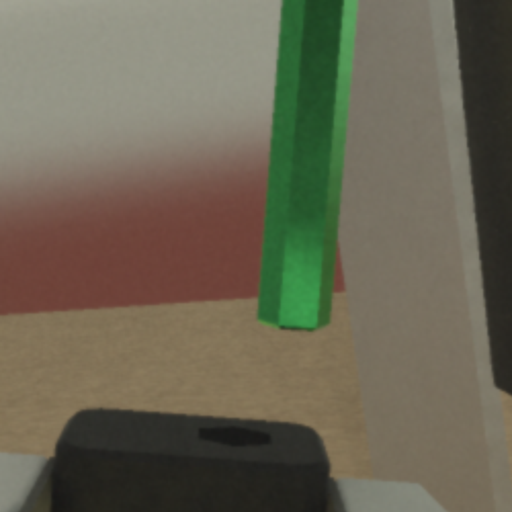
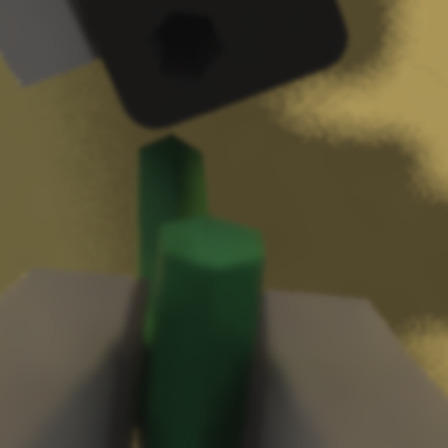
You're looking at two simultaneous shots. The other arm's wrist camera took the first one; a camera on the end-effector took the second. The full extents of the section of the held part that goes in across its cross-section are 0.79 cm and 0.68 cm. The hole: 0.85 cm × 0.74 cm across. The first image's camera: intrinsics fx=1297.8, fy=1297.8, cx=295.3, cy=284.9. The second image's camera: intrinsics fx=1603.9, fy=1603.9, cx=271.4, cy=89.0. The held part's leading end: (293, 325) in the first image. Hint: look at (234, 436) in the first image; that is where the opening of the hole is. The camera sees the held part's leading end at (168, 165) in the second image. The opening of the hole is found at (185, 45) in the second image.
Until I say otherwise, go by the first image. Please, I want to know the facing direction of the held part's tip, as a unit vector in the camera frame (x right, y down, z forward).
[-0.08, 0.99, 0.13]
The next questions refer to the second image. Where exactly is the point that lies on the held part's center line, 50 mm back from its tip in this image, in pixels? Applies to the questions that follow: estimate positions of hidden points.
(183, 431)
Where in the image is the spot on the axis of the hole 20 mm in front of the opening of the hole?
(190, 116)
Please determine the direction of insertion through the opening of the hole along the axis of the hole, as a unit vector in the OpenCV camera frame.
[-0.08, -0.37, 0.93]
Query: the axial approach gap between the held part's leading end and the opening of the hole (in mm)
10.4 mm
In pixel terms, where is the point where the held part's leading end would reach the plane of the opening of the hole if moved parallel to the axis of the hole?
(167, 126)
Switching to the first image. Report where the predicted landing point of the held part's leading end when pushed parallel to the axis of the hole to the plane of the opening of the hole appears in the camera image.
(284, 421)
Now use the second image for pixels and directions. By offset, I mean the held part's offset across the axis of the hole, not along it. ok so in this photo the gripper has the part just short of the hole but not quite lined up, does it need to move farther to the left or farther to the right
farther to the right
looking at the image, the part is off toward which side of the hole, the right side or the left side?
the left side
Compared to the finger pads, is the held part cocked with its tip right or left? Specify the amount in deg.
Left, 5 deg
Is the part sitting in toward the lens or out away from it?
out
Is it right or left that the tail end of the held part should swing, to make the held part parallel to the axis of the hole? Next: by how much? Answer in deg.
0 deg
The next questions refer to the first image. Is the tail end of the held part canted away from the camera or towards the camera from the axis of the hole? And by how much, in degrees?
0 deg
